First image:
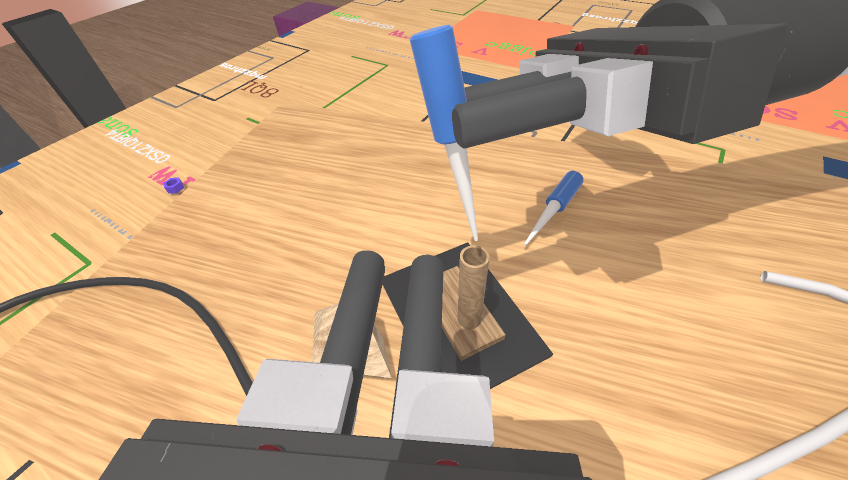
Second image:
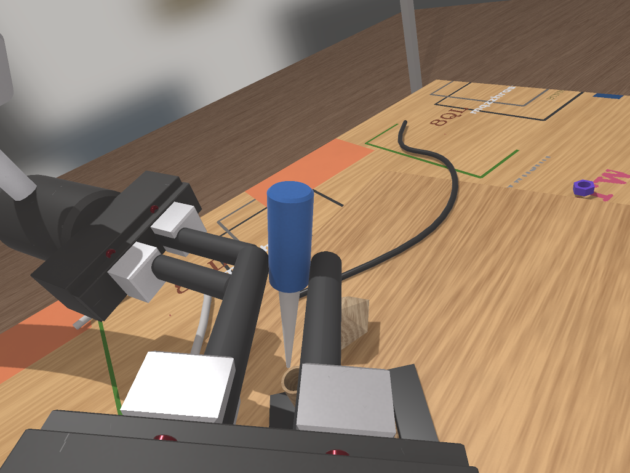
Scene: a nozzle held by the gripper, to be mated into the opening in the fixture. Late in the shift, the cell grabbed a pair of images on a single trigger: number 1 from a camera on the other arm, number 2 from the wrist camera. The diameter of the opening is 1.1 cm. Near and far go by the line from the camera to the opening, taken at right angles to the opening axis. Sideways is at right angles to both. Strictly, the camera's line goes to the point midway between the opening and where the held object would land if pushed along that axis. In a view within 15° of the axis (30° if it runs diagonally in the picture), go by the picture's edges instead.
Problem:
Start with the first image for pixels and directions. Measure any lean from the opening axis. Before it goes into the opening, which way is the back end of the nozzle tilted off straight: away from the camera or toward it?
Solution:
The back end is tilted 14° away from the camera.
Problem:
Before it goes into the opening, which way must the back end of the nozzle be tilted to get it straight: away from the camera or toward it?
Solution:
The back end must be tilted 14° toward the camera.
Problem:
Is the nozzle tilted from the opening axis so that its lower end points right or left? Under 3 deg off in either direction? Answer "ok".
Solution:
Right
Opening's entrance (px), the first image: (474, 256)
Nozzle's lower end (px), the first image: (476, 239)
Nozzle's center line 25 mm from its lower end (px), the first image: (465, 189)
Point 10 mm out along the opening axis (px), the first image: (475, 242)
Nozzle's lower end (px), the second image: (288, 366)
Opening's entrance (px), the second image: (295, 379)
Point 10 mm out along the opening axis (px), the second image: (288, 367)
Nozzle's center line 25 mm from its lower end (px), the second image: (288, 325)
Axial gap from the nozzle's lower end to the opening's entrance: 11.0 mm
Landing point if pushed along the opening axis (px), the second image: (296, 379)
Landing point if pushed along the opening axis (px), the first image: (474, 255)
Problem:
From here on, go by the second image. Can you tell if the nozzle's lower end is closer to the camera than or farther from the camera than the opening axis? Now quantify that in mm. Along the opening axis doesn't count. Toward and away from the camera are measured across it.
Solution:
0.4 mm closer
